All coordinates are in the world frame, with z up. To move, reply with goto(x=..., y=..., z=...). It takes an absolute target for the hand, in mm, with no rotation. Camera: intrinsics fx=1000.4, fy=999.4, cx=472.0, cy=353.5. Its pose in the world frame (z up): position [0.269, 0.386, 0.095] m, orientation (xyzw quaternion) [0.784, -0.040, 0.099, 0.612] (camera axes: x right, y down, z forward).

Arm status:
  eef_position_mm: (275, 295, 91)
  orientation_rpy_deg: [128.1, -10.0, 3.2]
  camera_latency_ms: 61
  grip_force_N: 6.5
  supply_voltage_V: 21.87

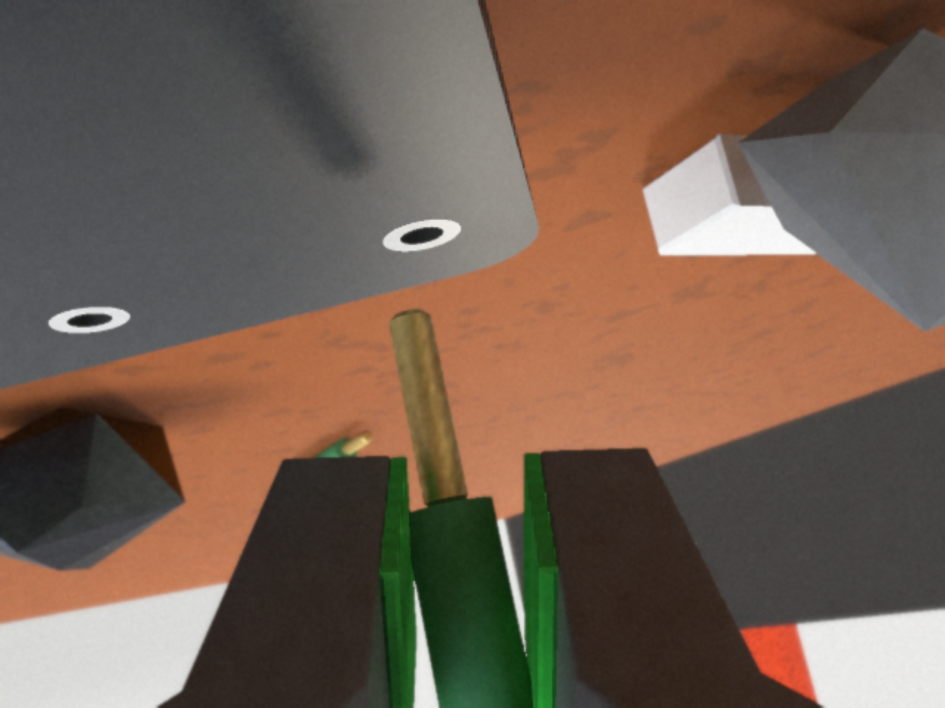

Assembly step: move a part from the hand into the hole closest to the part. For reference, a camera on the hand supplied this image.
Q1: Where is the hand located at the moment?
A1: (275, 295, 91)
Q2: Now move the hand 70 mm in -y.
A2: goto(x=275, y=225, z=91)
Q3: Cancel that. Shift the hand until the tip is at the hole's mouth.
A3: goto(x=278, y=293, z=83)
